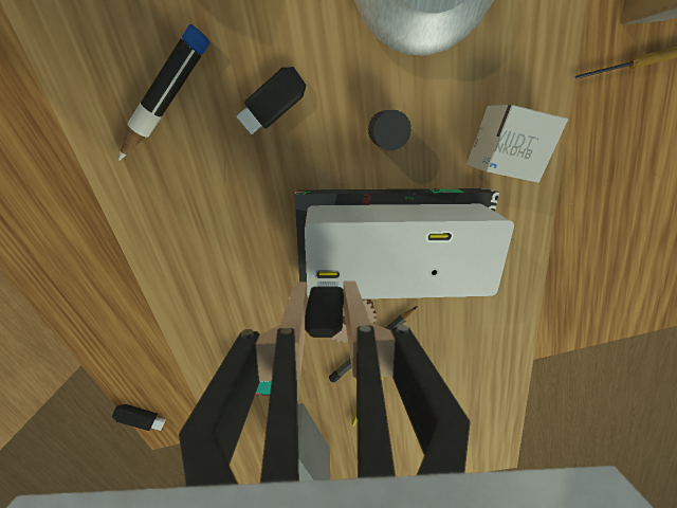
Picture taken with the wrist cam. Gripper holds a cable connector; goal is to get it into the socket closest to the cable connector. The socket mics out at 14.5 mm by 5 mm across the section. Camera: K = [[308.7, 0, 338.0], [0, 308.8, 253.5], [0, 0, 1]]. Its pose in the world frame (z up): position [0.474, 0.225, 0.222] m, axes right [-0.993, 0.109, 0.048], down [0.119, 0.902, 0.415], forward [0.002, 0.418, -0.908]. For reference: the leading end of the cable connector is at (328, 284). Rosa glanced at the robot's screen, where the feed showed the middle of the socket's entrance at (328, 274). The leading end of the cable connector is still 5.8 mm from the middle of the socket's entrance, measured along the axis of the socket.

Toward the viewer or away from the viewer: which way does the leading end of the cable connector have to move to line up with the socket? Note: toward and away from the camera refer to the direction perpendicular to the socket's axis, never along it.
toward

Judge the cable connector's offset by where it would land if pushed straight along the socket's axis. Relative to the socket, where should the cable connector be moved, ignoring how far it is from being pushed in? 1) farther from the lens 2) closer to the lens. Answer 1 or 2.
2

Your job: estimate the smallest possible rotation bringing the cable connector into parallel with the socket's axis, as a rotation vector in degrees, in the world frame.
[0, -5, 0]

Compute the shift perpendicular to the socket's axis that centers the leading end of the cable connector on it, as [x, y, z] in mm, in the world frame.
[-0.4, -3.5, 0.0]

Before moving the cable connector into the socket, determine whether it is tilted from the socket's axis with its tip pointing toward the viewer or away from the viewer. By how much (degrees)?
0.2° toward

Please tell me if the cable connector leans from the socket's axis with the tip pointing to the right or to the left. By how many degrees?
4.9° right

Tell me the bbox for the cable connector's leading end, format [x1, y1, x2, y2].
[317, 281, 339, 287]

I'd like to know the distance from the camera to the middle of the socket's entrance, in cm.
19.6 cm

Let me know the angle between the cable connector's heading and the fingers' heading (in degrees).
8.6

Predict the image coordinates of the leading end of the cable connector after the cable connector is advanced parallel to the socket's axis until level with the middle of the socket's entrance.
(328, 279)
